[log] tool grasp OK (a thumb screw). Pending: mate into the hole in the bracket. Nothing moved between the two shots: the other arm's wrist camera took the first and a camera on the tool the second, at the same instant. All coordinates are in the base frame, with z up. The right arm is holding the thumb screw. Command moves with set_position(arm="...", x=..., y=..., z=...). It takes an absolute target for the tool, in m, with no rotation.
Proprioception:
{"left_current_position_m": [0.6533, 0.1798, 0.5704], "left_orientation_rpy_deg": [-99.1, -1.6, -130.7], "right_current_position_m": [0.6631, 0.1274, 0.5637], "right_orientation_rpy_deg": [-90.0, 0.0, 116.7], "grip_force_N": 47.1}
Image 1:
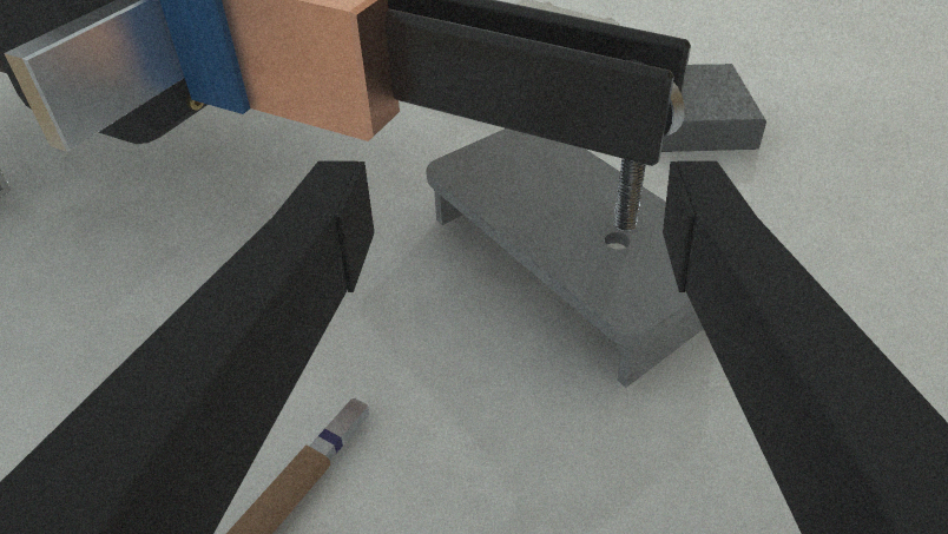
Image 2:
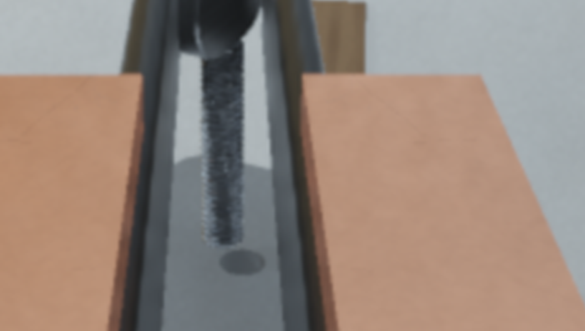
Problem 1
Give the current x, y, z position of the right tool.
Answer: [0.6631, 0.1274, 0.5637]
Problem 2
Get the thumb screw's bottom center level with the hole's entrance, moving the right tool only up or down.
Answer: set_position(arm="right", x=0.6631, y=0.1274, z=0.5602)
